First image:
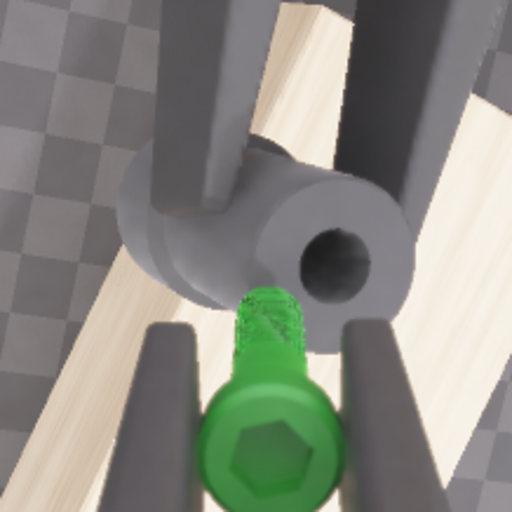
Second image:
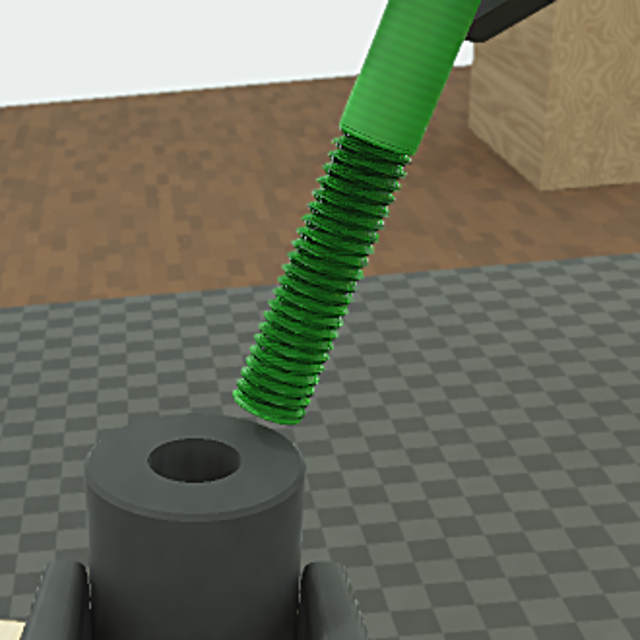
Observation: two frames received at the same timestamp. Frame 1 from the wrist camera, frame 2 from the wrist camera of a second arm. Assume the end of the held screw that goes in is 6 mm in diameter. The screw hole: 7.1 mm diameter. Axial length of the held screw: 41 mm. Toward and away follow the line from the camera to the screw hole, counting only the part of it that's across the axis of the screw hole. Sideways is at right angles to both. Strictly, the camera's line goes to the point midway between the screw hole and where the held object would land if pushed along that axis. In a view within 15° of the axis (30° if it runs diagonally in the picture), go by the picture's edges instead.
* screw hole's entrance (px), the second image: [194, 459]
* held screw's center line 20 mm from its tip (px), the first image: [269, 373]
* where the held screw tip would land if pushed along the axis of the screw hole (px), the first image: [263, 314]
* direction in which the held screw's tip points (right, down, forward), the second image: [-0.33, 0.85, 0.42]
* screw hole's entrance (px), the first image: [335, 266]

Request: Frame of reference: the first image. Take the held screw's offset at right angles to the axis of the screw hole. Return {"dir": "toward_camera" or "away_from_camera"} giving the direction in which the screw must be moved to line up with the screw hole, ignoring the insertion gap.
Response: {"dir": "away_from_camera"}

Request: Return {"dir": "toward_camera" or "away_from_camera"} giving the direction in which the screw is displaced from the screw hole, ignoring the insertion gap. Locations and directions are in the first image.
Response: {"dir": "toward_camera"}
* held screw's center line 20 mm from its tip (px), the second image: [368, 159]
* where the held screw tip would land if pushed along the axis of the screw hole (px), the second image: [265, 425]
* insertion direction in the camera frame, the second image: [0.02, 0.86, 0.52]
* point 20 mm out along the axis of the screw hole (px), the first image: [436, 310]

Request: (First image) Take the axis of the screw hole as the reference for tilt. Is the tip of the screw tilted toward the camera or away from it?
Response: away

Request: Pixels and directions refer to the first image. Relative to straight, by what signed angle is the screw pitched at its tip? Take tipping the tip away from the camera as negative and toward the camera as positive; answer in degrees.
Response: -18°
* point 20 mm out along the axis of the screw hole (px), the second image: [195, 193]
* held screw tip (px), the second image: [266, 408]

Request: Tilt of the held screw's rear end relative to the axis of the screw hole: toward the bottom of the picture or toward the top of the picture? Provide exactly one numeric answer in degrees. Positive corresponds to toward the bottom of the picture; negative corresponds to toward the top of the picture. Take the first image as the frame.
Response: 9
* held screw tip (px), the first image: [268, 317]

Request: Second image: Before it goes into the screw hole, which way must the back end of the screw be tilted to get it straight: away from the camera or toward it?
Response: The back end must be tilted 6° toward the camera.

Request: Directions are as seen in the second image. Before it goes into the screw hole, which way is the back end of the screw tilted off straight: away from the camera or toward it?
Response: The back end is tilted 6° away from the camera.
